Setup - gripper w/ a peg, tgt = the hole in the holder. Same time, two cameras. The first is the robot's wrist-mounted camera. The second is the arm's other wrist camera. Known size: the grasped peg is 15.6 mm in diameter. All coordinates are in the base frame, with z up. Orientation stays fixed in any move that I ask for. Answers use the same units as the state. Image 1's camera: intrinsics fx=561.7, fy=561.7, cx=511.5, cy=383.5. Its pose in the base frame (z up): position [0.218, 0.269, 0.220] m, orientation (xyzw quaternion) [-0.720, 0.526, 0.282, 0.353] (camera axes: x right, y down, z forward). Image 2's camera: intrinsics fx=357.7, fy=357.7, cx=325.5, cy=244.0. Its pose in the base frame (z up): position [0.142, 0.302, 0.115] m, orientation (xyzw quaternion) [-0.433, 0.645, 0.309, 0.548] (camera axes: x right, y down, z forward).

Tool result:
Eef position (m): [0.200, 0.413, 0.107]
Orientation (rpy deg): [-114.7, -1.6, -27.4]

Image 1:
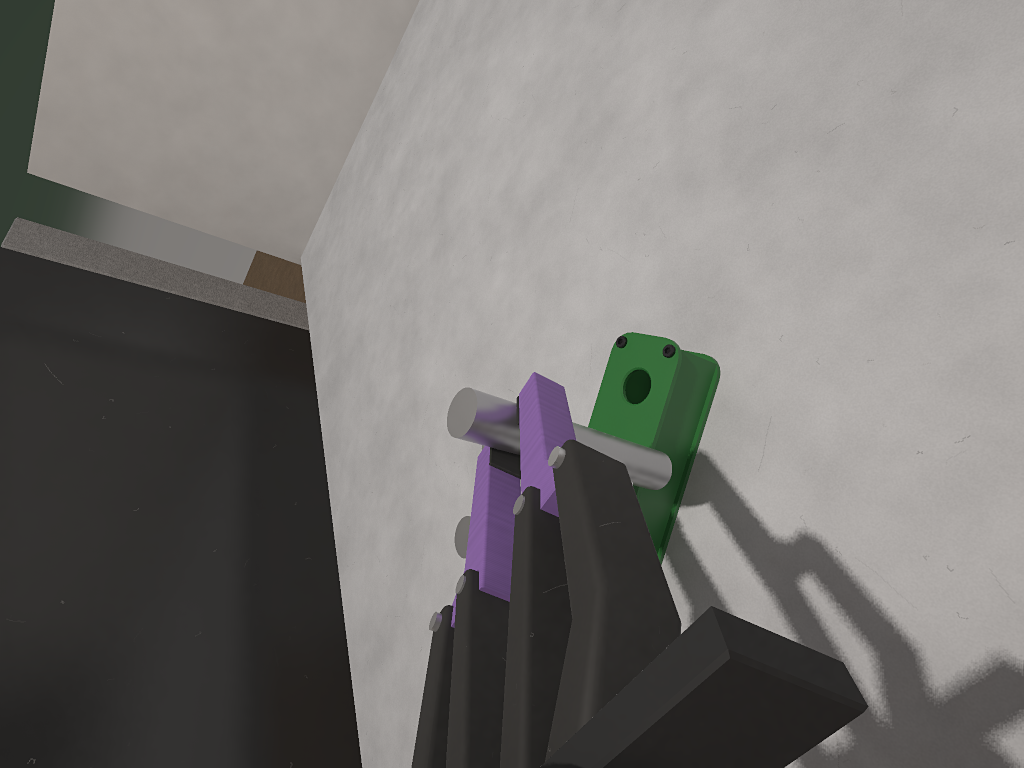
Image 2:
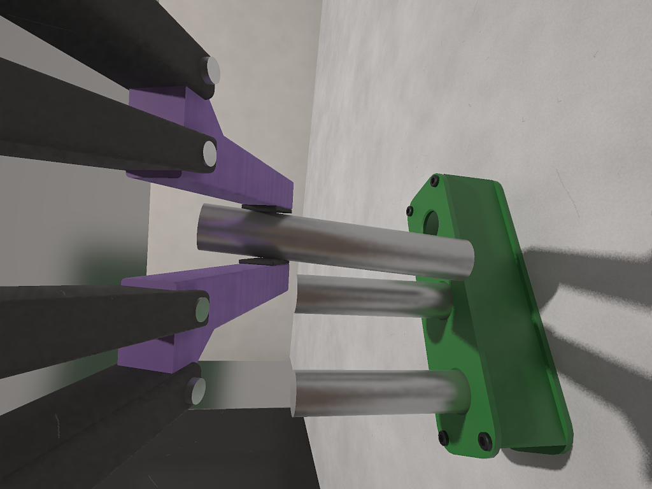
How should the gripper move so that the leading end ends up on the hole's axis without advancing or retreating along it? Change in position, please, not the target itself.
[0.030, 0.028, 0.000]
